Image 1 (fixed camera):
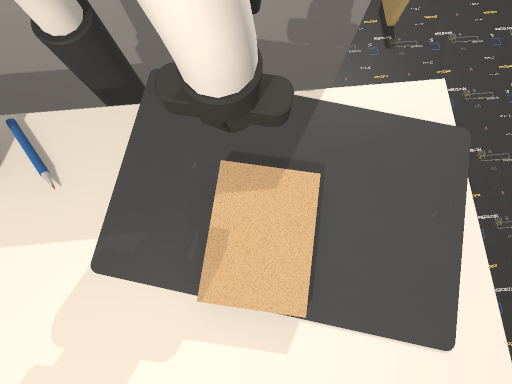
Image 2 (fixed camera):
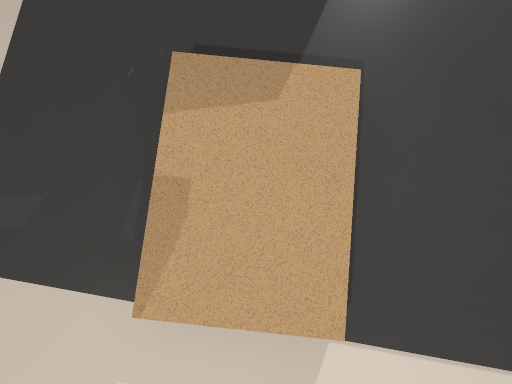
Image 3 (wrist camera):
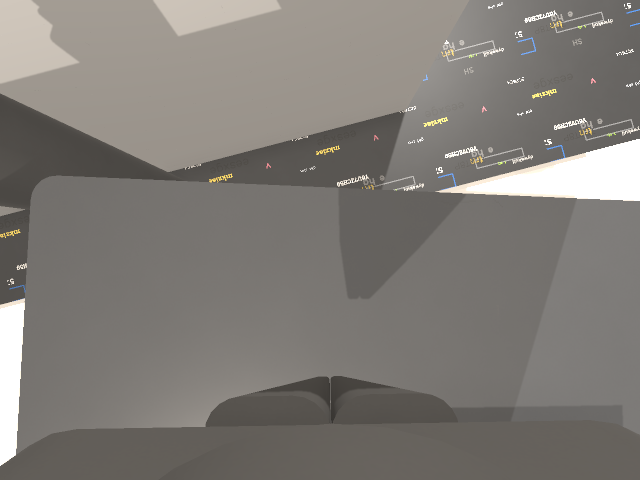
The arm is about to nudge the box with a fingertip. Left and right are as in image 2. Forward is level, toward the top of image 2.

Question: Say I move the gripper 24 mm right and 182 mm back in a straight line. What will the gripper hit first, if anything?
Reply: Nothing
